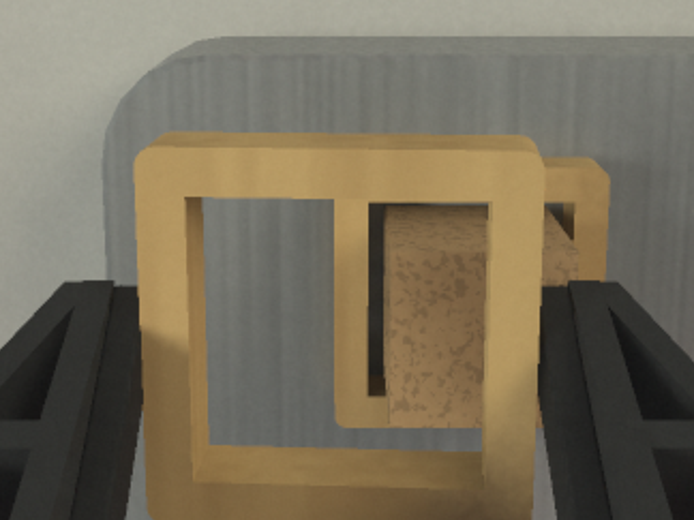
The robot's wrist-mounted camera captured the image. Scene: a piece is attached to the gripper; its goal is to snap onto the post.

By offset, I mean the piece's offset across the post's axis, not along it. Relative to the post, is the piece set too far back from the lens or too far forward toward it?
Too far forward toward the lens, 10.7 mm.

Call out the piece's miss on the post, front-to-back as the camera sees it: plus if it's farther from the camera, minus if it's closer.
-10.7 mm

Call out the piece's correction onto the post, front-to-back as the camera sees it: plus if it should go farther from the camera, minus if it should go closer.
+10.7 mm

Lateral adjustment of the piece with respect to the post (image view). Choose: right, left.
Right

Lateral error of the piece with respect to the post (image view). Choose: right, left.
Left

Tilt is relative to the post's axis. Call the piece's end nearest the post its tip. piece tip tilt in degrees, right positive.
3.8
